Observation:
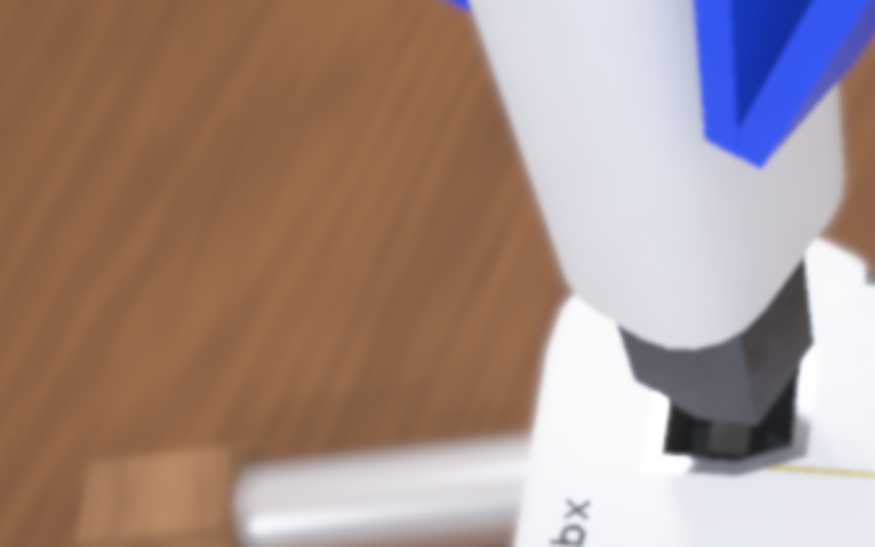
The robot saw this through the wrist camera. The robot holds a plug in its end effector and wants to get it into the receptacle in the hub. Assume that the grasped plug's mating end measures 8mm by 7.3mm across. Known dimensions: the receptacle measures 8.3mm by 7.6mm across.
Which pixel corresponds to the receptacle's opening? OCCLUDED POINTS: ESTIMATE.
[733, 397]
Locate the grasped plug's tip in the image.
[730, 357]
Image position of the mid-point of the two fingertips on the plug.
[633, 23]
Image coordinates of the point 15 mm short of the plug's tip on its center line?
[695, 185]
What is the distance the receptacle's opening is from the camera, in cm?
9.9 cm
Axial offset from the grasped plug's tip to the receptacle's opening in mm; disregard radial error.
6.5 mm
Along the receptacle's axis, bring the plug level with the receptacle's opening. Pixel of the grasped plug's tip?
[737, 414]
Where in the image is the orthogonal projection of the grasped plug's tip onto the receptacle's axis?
[725, 339]
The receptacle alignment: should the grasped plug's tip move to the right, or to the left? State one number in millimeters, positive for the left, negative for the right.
0.2
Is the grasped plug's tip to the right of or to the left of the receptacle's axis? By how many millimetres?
0.2 mm right
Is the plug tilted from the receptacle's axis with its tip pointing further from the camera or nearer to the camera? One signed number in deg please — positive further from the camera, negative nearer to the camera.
-1.3
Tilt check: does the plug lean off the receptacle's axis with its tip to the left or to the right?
right
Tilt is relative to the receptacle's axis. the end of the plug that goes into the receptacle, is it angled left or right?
right
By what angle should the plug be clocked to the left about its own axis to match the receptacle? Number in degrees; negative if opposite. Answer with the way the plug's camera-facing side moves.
-27.5
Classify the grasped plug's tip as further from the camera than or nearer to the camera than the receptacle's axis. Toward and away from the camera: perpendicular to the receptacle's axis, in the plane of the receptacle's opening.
nearer
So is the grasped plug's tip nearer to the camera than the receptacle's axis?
yes
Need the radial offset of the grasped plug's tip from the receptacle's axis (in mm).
1.2
